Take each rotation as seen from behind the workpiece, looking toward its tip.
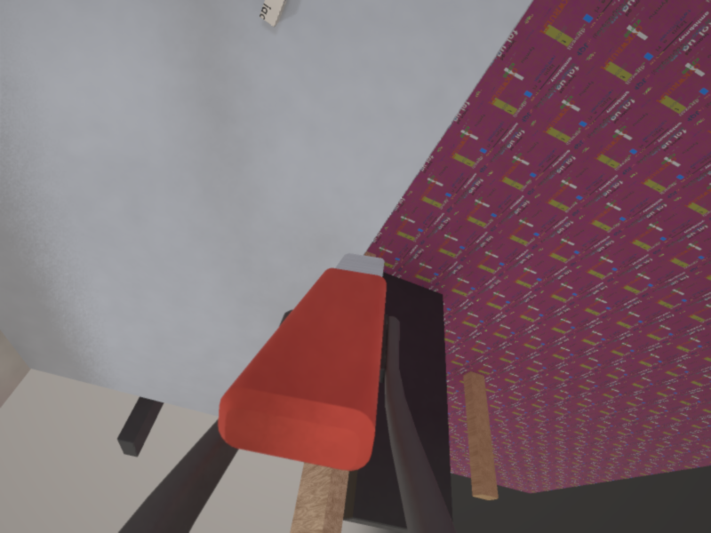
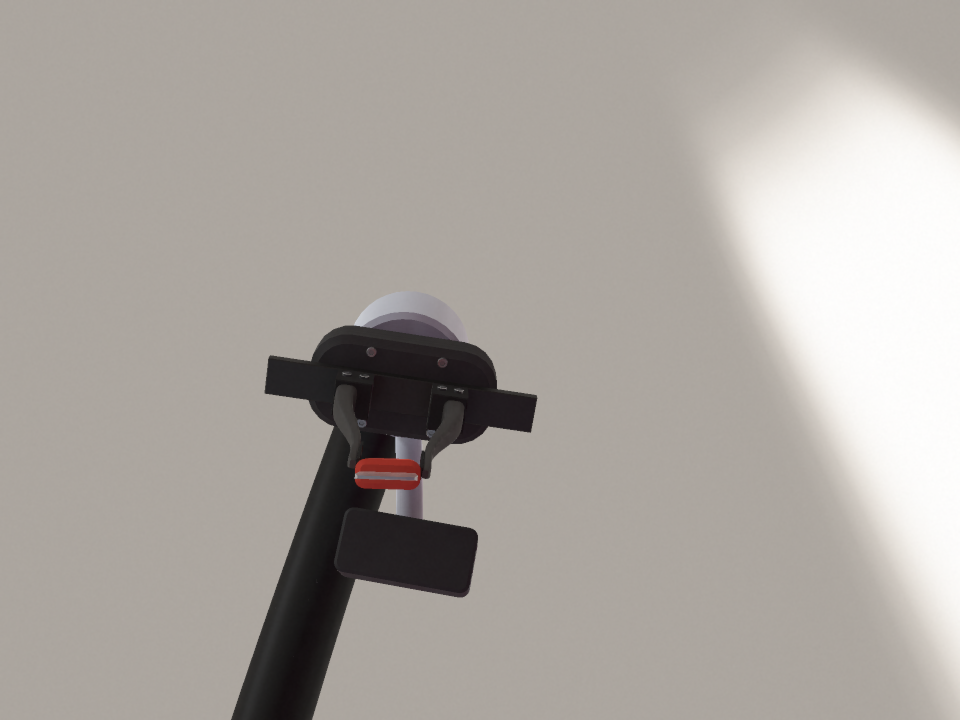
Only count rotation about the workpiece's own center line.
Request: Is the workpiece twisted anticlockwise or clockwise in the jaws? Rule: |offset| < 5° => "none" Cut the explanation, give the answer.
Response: Clockwise
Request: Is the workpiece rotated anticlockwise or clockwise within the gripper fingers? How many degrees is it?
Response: Clockwise, 6°
